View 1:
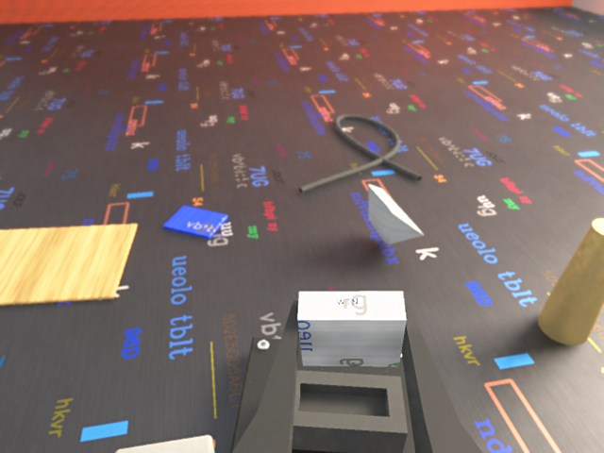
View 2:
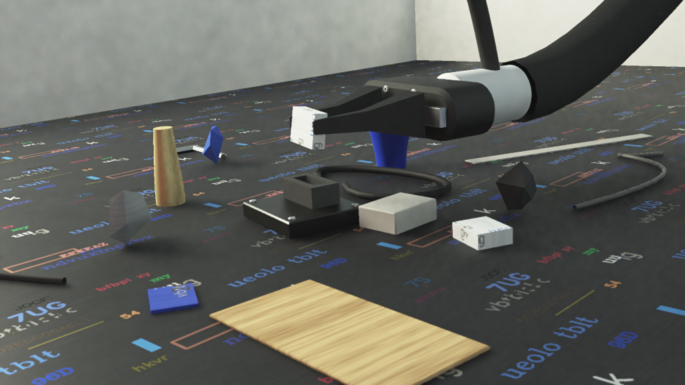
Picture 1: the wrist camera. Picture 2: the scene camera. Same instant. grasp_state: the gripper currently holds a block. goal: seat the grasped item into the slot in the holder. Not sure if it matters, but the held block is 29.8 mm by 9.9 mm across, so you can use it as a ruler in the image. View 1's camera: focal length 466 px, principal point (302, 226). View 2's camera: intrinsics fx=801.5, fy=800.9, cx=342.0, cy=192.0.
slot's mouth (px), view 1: (343, 399)
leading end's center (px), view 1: (350, 352)
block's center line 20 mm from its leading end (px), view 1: (350, 314)
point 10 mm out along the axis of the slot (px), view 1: (345, 381)
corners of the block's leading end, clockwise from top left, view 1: (304, 338), (395, 339), (399, 366), (303, 365)
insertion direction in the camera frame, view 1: [-0.01, 0.81, 0.58]
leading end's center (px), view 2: (307, 145)
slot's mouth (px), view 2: (310, 180)
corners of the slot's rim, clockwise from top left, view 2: (292, 177), (306, 175), (328, 182), (314, 185)
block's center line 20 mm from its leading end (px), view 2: (309, 116)
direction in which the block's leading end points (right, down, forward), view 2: [-0.09, 0.97, 0.23]
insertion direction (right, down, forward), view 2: [0.05, 0.97, 0.25]
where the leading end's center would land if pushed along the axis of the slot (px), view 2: (309, 180)
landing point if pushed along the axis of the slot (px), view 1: (345, 398)
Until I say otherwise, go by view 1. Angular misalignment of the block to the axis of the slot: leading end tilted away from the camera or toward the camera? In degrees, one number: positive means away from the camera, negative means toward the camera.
8
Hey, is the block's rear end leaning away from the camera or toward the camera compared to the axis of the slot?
toward
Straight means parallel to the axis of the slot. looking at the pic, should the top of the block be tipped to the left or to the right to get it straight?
right
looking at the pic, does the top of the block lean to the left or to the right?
left
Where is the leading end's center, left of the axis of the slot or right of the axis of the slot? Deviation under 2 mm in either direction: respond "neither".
neither
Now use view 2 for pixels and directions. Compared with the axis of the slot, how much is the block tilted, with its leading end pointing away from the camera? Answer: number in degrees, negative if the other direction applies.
0
